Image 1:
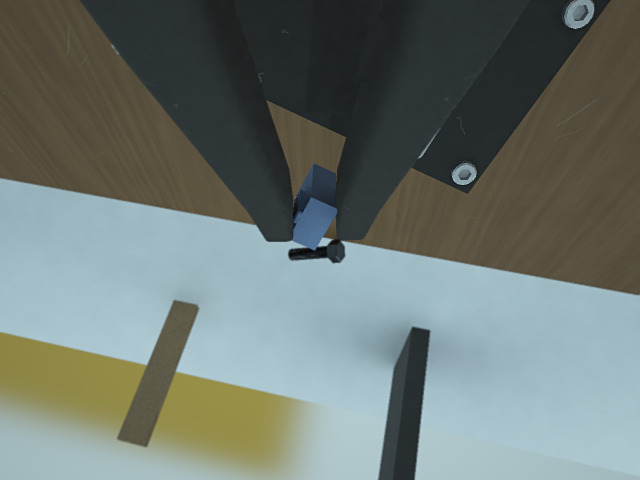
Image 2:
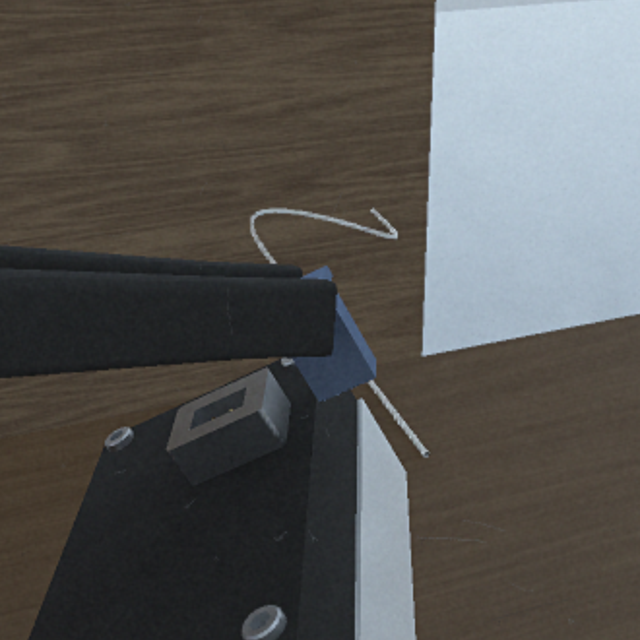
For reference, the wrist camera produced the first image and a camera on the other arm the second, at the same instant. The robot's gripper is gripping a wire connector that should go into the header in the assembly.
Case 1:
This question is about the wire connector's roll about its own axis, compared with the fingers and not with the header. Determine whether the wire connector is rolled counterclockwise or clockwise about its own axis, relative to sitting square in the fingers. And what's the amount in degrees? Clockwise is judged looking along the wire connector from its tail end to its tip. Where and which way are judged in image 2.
Clockwise, 27°
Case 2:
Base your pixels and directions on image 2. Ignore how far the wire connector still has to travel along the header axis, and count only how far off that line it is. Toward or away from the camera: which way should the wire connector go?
Away from the camera
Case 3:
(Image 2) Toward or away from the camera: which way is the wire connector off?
Toward the camera
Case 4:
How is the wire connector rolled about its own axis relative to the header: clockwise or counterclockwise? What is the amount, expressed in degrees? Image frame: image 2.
Clockwise, 1°
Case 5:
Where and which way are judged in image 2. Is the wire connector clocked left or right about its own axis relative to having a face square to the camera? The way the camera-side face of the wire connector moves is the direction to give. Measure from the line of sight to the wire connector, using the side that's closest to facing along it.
Left
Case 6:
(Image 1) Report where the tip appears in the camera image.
(315, 184)
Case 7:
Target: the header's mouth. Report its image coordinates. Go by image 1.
(414, 109)
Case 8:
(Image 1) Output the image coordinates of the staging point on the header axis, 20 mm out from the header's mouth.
(427, 140)
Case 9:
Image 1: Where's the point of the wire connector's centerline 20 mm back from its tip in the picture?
(313, 223)
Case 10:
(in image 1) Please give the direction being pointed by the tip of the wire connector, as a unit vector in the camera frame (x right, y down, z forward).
[0.02, -0.55, 0.83]
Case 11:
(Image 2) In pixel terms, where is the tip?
(348, 381)
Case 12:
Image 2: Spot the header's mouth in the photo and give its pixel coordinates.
(218, 408)
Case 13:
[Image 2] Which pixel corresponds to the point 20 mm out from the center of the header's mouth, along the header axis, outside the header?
(164, 328)
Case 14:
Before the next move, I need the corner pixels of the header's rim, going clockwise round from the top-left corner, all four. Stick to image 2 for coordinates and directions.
(194, 410), (246, 386), (242, 406), (189, 430)
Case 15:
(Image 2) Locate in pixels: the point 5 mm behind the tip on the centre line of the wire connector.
(335, 360)
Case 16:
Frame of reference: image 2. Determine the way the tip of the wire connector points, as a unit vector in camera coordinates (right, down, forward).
[0.46, 0.77, 0.44]
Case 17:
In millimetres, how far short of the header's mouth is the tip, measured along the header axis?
0.2 mm
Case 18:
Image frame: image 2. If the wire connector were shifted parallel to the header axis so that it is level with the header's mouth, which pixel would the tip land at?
(348, 382)
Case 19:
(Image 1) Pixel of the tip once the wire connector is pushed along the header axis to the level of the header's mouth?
(315, 184)
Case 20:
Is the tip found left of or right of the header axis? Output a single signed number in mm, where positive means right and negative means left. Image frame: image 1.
-28.0
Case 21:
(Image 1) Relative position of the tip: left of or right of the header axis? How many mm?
Left, 28.0 mm
